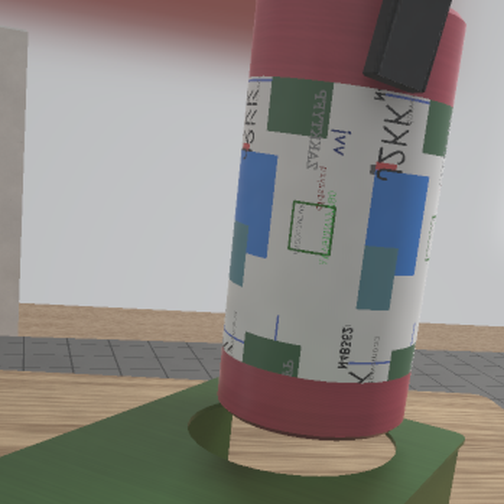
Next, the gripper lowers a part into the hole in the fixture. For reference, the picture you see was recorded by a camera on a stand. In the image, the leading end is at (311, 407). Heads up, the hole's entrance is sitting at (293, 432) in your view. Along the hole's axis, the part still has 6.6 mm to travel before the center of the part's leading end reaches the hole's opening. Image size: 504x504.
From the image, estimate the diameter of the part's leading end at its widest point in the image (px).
174 px
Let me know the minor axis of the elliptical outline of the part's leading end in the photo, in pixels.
56 px
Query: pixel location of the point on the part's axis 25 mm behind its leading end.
(319, 339)
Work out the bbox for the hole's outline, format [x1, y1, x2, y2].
[187, 398, 396, 476]
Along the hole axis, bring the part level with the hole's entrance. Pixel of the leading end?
(308, 425)
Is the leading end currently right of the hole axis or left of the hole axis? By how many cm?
right, 0.5 cm
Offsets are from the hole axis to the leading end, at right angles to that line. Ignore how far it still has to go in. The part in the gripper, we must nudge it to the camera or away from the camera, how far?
To the camera, 9 mm.
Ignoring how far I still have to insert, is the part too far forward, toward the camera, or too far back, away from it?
It's too far back.
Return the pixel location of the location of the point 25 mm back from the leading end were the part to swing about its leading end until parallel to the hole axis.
(319, 339)
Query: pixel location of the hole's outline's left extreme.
(189, 420)
